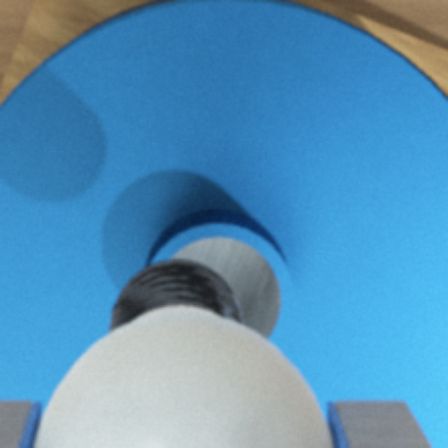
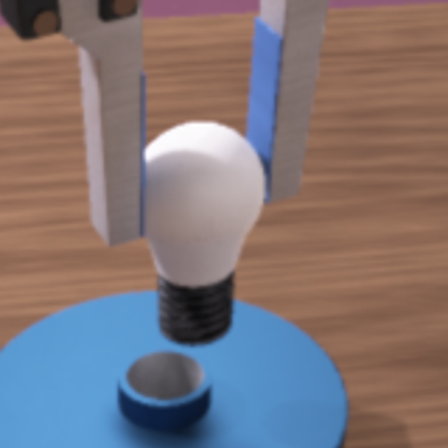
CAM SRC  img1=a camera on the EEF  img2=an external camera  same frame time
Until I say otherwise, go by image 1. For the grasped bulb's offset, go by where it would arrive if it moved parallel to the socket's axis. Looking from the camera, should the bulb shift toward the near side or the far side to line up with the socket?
Far side

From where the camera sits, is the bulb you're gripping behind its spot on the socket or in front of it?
In front

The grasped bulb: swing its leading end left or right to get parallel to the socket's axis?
right

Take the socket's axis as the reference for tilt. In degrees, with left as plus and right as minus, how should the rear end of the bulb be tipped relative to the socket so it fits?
+2°
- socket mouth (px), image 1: [217, 300]
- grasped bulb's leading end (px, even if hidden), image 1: [176, 321]
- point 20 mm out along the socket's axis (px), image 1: [223, 360]
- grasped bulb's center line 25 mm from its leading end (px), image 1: [181, 419]
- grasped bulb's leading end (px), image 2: [195, 325]
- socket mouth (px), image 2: [164, 375]
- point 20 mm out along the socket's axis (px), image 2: [166, 306]
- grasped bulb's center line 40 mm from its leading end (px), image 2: [197, 170]
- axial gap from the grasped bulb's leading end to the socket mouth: 15 mm
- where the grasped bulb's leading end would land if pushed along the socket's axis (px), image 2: [192, 375]
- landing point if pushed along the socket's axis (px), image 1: [177, 281]

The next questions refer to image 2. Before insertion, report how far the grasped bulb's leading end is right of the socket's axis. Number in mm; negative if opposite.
6
